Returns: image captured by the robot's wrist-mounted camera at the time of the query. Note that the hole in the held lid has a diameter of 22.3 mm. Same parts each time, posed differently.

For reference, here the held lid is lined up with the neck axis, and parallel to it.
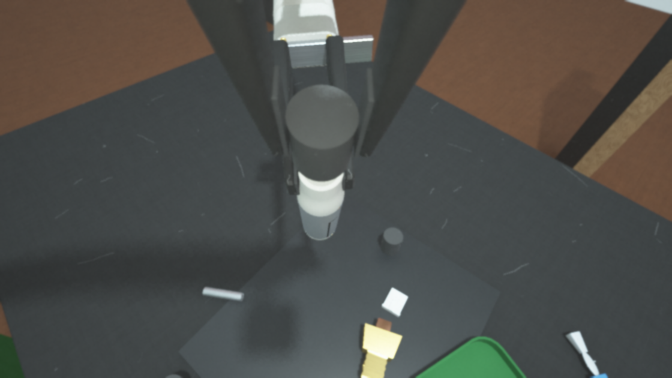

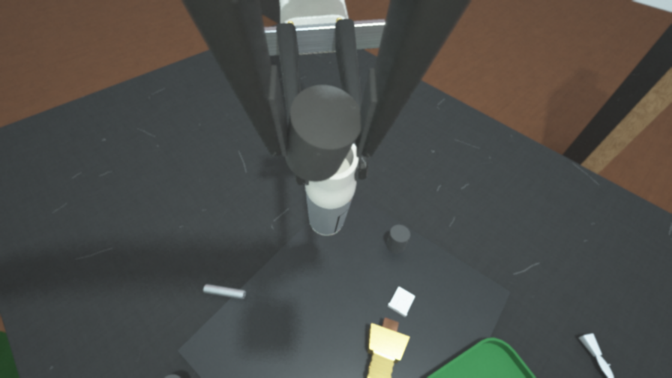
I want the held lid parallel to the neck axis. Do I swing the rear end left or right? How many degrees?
8.7 deg left

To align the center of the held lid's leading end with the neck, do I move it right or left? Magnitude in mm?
8 mm right

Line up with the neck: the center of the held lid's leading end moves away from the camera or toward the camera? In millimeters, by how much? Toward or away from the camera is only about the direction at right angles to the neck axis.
1 mm away
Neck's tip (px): (333, 155)

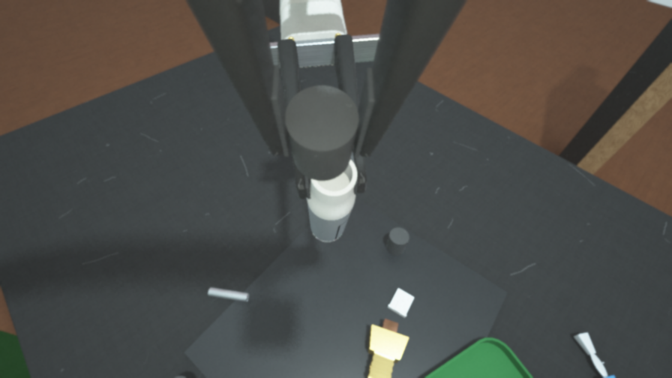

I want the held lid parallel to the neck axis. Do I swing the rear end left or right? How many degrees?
0.5 deg right

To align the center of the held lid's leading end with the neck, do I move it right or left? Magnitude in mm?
6 mm right

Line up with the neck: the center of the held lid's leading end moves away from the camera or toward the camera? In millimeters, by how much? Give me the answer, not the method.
4 mm toward
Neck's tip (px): (333, 173)

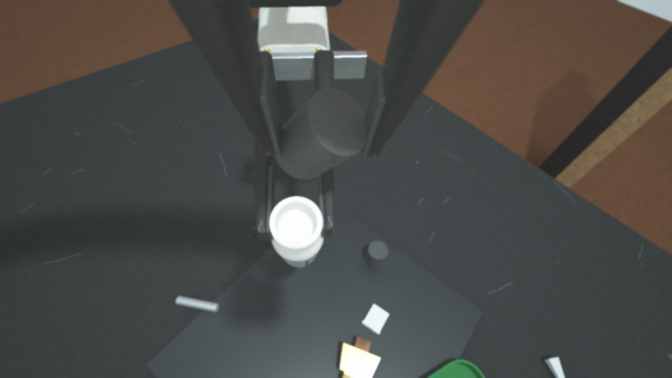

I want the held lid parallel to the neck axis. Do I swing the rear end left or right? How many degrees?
25.4 deg left

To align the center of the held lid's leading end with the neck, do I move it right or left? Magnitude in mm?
3 mm left

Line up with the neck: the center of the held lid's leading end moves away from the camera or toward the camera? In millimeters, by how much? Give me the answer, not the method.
29 mm toward
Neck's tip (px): (296, 221)

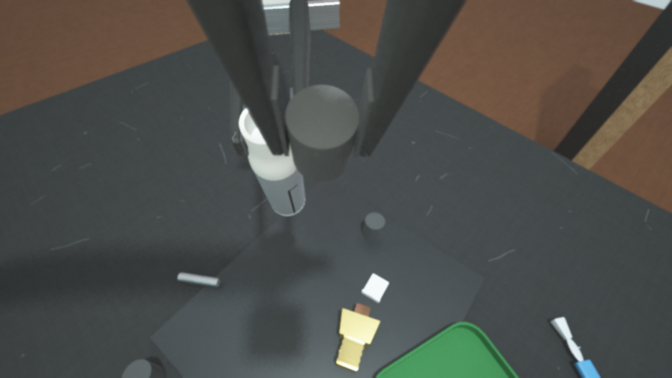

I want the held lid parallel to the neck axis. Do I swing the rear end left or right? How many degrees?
0.0 deg

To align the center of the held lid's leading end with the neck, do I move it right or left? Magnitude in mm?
22 mm left

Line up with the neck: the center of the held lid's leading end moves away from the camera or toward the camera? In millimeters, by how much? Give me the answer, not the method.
20 mm away
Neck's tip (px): (264, 121)

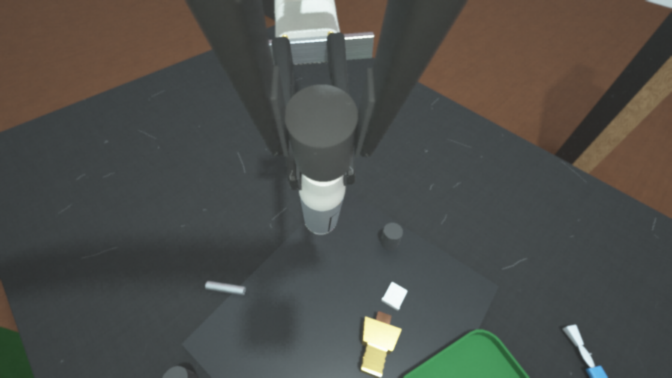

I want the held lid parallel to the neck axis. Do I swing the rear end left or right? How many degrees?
2.5 deg right

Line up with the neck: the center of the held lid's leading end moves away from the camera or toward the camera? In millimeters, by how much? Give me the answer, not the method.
4 mm away
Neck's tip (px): (323, 164)

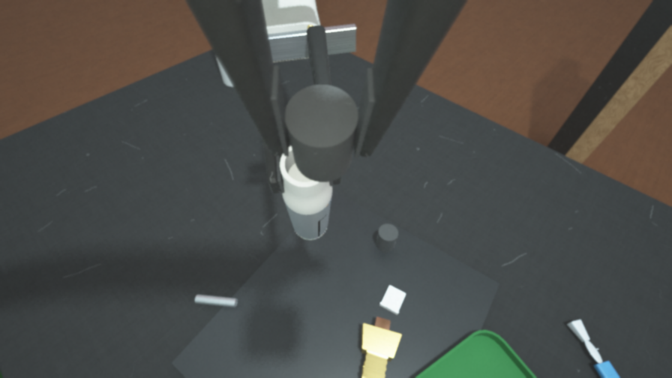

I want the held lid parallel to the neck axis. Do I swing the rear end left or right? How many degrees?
1.7 deg right

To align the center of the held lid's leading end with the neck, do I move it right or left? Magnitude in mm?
8 mm left

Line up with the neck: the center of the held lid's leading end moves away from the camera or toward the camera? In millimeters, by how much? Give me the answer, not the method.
1 mm toward
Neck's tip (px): (304, 163)
